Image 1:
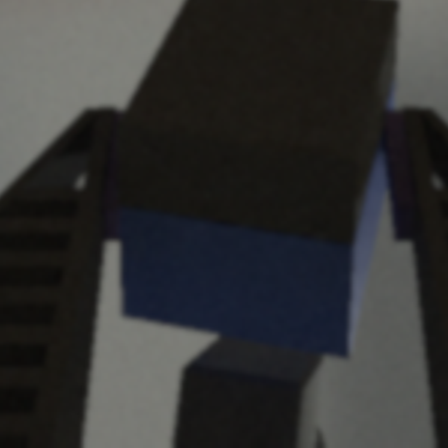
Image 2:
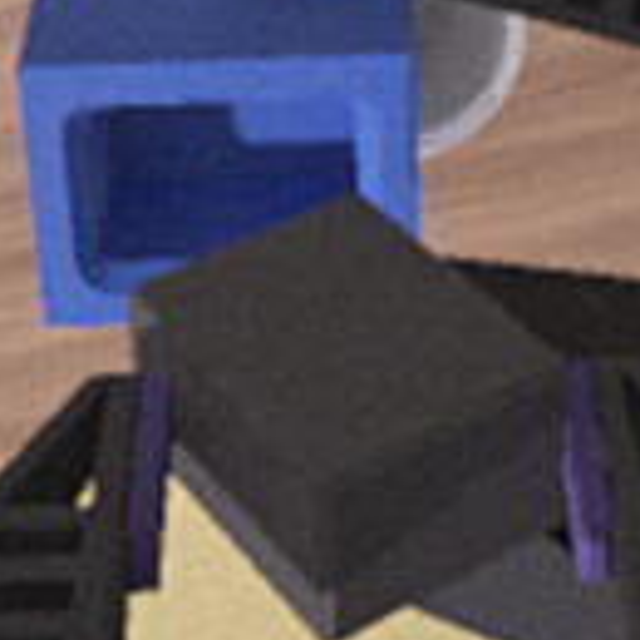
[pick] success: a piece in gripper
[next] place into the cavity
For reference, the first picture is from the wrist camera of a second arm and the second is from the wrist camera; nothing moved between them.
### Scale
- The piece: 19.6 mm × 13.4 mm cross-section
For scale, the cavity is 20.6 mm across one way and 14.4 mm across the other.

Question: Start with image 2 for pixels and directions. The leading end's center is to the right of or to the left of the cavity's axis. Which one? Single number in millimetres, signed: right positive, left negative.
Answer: 2.2
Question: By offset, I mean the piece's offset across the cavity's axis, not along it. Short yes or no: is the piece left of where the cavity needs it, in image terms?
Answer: No
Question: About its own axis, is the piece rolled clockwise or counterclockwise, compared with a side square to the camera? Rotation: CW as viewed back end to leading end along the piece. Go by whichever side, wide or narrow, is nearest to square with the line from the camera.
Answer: clockwise
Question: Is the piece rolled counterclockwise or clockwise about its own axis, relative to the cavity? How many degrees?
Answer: 0 degrees
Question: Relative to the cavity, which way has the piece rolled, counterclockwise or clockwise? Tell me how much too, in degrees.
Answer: 0 degrees
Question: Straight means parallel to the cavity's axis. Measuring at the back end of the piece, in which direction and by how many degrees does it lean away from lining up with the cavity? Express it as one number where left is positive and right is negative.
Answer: -33°
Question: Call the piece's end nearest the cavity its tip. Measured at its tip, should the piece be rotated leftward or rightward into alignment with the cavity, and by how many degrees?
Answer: Rightward, 33°
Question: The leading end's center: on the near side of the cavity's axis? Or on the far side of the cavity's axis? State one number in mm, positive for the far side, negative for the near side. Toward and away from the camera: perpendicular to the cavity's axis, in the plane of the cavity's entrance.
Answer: -0.4
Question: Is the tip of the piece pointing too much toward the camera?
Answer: No
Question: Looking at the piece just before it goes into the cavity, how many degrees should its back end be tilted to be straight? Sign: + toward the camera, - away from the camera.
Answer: -3°
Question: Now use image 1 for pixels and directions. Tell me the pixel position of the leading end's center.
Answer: [257, 356]
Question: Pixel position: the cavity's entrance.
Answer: [265, 239]
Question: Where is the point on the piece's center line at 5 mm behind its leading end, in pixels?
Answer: [251, 403]
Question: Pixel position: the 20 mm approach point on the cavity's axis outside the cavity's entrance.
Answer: [262, 380]
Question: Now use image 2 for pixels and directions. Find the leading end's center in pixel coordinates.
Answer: [248, 310]
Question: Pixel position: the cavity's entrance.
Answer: [225, 194]
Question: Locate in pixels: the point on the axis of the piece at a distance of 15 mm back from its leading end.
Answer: [368, 427]
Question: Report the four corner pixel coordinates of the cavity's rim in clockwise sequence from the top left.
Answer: [83, 119], [356, 109], [362, 267], [98, 277]
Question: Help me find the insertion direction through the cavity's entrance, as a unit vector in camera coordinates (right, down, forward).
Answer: [-0.02, -0.41, 0.91]
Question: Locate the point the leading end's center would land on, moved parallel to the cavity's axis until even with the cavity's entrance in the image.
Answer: [253, 191]
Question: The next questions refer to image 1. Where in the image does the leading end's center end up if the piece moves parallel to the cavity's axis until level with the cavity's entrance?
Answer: [259, 252]
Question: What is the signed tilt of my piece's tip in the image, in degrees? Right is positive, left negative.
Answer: 6°
